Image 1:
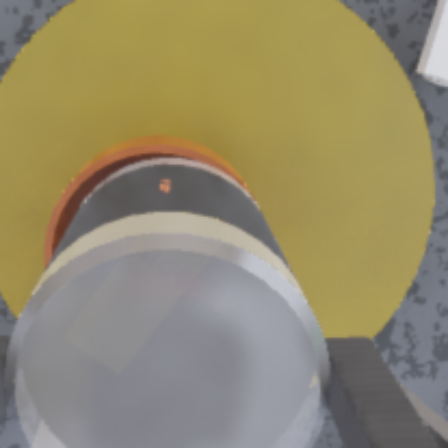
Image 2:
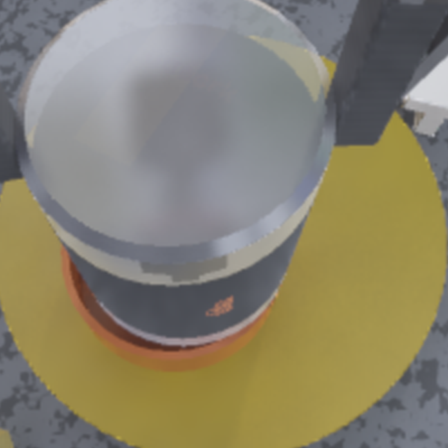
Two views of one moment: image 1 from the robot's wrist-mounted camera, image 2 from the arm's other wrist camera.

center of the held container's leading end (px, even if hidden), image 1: [169, 258]
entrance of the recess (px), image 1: [156, 258]
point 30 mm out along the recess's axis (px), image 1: [155, 297]
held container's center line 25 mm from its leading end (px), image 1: [168, 292]
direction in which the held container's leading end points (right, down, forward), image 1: [-0.02, -0.26, 0.97]
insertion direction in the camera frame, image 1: [-0.02, -0.25, 0.97]
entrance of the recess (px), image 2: [173, 248]
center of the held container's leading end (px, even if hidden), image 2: [185, 246]
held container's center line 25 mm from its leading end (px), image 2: [182, 212]
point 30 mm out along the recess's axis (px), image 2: [168, 204]
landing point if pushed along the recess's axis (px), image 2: [186, 246]
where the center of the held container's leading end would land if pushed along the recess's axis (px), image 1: [169, 258]
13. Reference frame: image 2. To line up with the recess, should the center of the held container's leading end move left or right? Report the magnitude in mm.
left, 3 mm
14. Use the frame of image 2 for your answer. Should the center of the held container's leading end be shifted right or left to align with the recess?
left
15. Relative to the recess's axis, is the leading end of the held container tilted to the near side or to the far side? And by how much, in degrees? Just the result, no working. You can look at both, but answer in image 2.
far side, 0.5 degrees
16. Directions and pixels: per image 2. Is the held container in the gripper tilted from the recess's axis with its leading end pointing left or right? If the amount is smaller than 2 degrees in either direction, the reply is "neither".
neither
